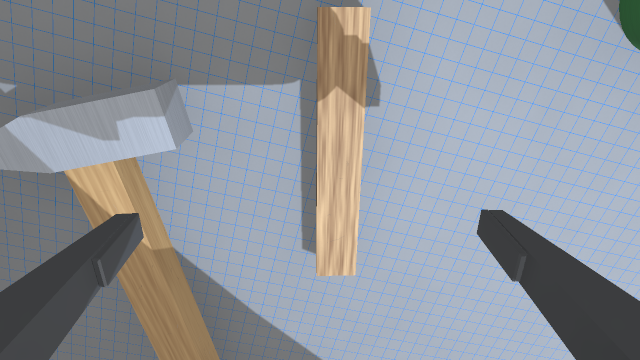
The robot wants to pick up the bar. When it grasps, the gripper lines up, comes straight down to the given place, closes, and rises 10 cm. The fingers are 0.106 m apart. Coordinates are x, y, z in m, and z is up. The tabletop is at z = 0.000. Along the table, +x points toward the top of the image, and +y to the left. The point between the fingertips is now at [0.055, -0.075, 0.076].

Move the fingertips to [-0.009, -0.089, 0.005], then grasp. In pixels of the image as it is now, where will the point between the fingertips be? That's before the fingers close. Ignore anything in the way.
[338, 256]

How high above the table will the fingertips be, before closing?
0.005 m

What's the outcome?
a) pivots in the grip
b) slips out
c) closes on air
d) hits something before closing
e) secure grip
e
